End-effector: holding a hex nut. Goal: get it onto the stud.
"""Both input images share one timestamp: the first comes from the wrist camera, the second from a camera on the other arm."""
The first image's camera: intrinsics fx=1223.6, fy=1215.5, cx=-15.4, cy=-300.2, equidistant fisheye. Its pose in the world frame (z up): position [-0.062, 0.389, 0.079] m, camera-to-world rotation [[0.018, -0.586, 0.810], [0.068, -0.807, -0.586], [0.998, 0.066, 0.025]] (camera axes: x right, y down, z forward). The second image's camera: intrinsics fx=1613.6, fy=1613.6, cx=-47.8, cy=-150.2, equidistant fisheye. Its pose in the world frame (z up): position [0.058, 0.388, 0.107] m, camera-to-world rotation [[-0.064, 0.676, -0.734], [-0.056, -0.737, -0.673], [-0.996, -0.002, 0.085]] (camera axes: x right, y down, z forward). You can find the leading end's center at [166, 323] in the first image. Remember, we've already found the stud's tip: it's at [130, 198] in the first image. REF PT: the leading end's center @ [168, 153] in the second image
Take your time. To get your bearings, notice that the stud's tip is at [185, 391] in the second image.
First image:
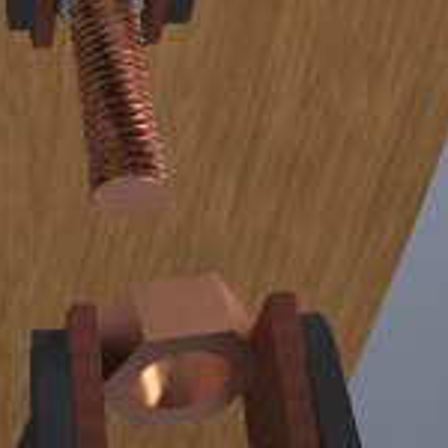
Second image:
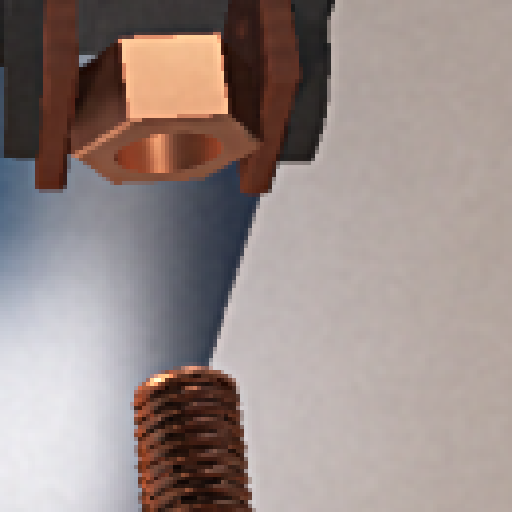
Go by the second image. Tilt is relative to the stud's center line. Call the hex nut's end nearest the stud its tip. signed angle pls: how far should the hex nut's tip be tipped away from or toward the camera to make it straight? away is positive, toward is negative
-15°
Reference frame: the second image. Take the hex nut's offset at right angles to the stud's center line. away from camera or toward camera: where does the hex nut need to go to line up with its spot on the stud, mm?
away from camera, 6 mm
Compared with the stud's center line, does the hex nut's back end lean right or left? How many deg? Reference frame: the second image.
0°
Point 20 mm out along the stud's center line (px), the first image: [155, 378]
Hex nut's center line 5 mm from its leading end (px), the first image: [178, 365]
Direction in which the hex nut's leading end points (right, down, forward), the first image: [-0.10, -0.36, 0.93]
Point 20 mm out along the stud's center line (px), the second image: [164, 172]
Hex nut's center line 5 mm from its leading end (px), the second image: [161, 93]
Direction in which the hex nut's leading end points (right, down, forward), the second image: [0.05, 0.84, -0.54]
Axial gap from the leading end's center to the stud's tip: 1.7 cm
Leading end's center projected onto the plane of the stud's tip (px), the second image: [188, 348]
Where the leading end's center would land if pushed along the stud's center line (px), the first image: [142, 165]
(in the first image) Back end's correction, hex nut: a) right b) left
b
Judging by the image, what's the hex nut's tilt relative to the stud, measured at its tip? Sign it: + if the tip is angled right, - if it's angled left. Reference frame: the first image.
-5°
